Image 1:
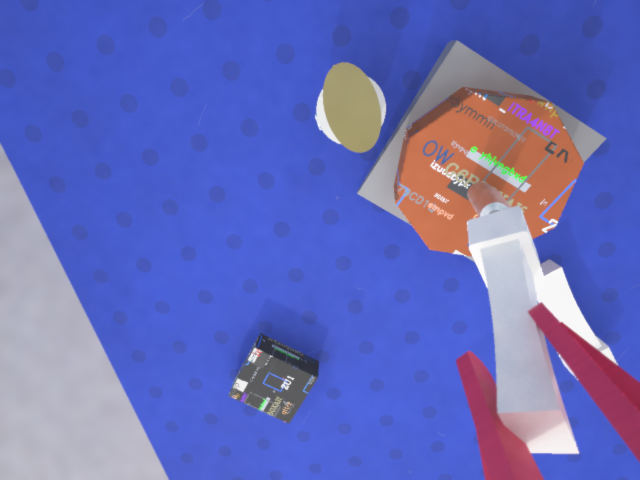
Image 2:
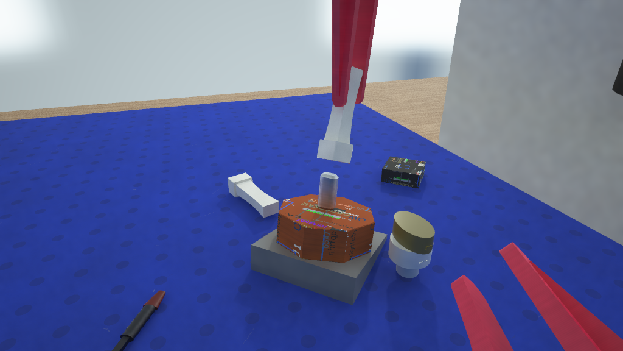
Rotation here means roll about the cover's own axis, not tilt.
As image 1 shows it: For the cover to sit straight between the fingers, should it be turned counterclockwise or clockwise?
Counterclockwise
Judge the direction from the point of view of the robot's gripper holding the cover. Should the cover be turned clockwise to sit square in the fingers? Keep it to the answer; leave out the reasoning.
No
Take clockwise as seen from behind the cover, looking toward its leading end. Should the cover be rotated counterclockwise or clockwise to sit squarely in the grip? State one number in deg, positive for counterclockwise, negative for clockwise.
16.4
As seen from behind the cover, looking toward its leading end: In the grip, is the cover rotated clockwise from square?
Yes
